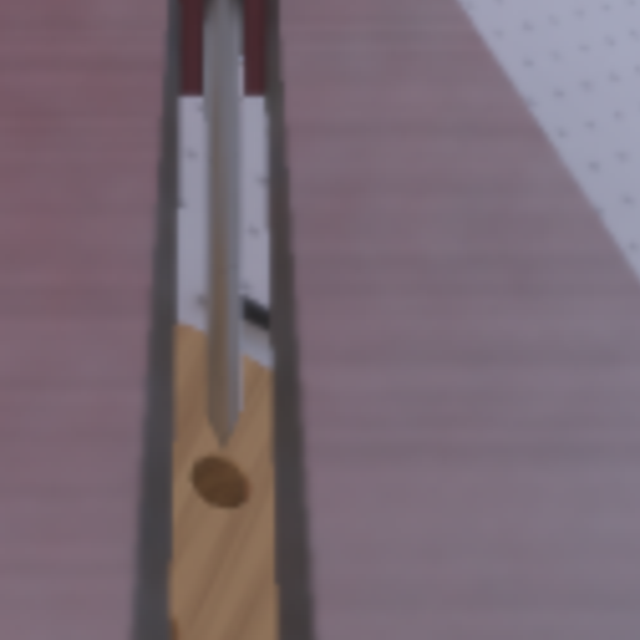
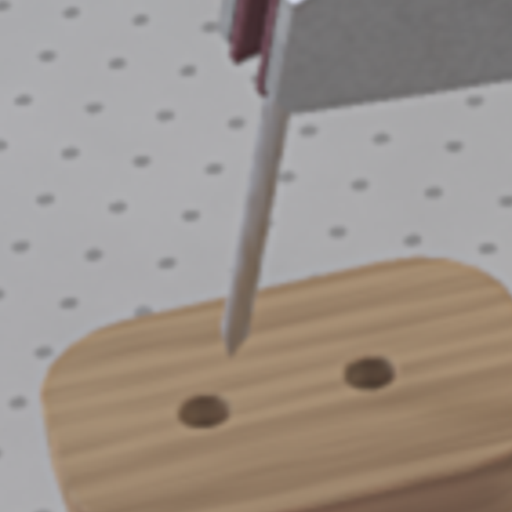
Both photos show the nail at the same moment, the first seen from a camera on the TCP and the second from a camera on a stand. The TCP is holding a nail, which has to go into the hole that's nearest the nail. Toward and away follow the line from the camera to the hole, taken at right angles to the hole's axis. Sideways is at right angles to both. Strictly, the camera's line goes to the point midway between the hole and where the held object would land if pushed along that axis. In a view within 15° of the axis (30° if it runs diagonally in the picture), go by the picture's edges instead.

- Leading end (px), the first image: [223, 447]
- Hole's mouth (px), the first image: [220, 481]
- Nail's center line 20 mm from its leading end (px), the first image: [223, 275]
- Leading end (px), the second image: [230, 355]
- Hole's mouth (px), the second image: [204, 410]
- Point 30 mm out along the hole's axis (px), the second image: [166, 162]
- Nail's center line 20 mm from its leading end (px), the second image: [253, 232]
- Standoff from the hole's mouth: 6.8 mm
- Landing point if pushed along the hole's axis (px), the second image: [238, 410]
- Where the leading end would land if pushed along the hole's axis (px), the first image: [195, 498]
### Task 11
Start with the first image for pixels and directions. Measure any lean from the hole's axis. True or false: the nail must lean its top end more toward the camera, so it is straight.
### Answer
False
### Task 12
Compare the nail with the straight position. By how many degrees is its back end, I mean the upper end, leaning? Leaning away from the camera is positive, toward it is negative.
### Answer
-9°
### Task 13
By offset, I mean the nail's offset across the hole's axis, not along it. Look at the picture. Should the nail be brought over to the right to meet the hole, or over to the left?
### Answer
right
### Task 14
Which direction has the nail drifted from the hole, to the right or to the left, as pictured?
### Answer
It has drifted to the left.
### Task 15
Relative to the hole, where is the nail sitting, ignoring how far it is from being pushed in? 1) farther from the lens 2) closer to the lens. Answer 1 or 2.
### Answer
2
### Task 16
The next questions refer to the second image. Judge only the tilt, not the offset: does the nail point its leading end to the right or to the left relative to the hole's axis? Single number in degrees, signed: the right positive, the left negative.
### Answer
-11
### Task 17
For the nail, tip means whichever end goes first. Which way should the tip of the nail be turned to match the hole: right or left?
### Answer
Right
